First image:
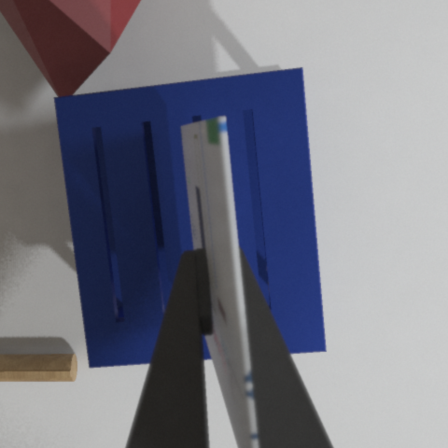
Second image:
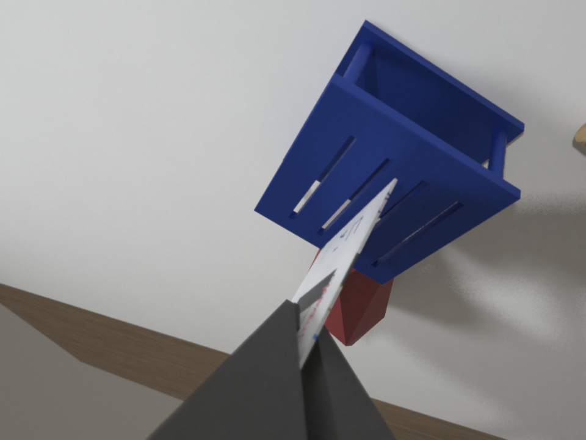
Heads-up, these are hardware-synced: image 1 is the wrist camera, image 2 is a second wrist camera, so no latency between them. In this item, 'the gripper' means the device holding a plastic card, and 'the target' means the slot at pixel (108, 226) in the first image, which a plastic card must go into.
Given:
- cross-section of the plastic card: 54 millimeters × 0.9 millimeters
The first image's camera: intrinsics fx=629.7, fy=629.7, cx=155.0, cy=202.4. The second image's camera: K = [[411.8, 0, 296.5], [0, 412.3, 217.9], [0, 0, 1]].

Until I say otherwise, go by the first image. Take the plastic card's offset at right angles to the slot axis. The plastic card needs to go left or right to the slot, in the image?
Left

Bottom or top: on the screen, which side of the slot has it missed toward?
top

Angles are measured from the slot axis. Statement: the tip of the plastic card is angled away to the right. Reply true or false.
false

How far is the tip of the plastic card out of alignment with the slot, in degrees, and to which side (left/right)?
7 degrees, left
